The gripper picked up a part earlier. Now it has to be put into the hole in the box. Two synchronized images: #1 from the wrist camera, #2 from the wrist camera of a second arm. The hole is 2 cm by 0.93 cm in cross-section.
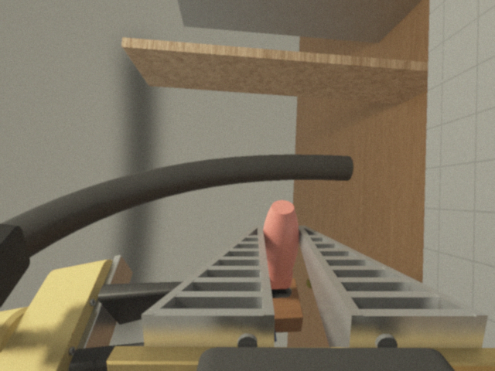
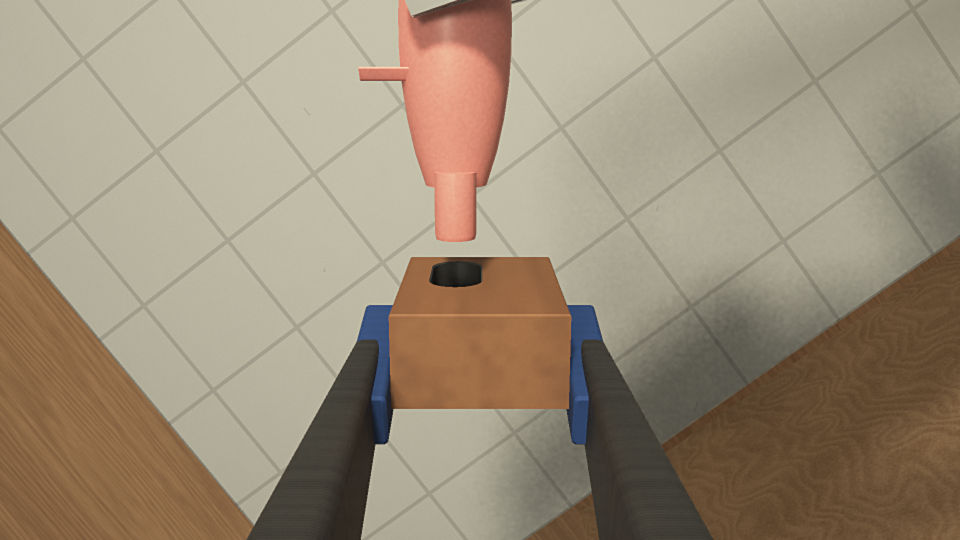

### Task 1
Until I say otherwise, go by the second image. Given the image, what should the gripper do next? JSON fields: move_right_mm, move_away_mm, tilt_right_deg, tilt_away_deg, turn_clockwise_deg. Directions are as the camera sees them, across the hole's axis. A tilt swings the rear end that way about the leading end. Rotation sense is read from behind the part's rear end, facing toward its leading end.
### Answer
{"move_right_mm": 0.0, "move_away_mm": -0.6, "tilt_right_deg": 0, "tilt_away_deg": 0, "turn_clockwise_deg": 0}
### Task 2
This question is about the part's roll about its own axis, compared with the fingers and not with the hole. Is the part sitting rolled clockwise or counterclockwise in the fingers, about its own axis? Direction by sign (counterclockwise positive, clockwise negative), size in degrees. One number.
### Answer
3.1
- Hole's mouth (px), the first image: (275, 291)
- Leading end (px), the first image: (277, 284)
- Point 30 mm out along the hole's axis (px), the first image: (278, 260)
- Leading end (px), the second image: (456, 232)
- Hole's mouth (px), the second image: (456, 273)
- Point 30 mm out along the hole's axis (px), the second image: (455, 113)
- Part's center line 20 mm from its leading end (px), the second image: (455, 125)
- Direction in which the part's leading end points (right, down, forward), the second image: [0.00, 0.97, 0.24]
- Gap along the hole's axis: 7.8 mm
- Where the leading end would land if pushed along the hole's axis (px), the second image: (456, 272)
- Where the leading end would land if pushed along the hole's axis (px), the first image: (276, 291)
